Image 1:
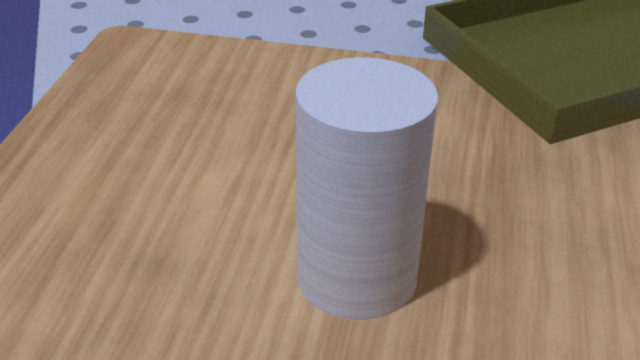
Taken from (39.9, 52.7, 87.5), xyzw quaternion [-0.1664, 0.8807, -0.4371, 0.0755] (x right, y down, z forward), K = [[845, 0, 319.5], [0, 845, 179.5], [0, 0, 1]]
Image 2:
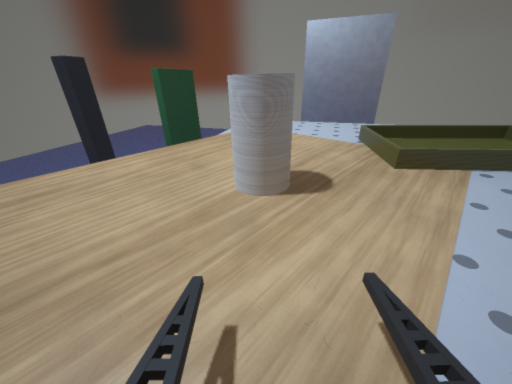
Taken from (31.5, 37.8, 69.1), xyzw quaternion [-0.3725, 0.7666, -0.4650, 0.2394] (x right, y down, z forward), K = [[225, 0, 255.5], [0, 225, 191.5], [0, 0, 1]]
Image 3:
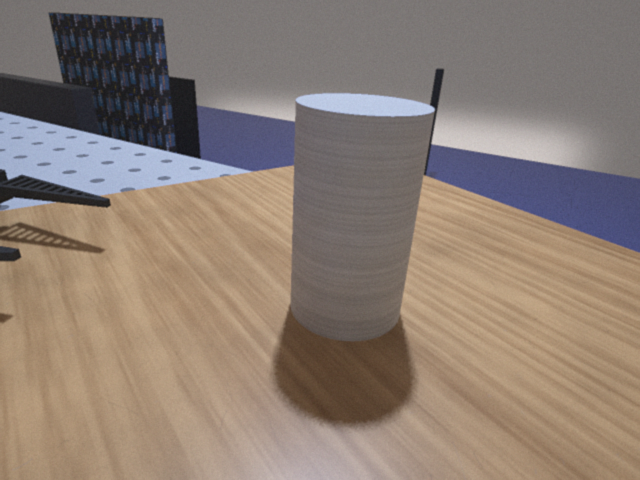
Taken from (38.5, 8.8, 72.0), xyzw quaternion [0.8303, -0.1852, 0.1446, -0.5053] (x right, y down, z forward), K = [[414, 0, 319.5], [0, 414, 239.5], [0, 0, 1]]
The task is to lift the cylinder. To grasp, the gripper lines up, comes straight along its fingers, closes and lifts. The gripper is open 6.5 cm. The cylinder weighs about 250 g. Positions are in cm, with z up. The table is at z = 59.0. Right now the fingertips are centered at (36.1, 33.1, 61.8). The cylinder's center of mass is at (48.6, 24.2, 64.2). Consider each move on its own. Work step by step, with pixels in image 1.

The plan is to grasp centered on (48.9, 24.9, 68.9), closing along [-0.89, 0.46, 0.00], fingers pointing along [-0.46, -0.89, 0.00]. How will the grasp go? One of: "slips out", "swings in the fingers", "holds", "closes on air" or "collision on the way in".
Open fingertips: (301, 79) and (411, 145)
Their height above the table: 9.9 cm
Way in: clear.
The fingers overlap it by 2.1 cm from their tips.
Width at the pads: 5.5 cm
Once gripped, the pads press on it about 20° from head-on.
Weight: about 250 g
Center of mass: (361, 191)
The pads can hold that.
Answer: holds

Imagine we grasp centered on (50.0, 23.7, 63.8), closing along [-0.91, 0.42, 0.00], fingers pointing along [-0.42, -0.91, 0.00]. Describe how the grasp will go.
Open fingertips: (287, 155) and (386, 218)
Their height above the table: 4.8 cm
Way in: a finger hits the cylinder at (353, 236).
Answer: A finger hits the cylinder on the way in.
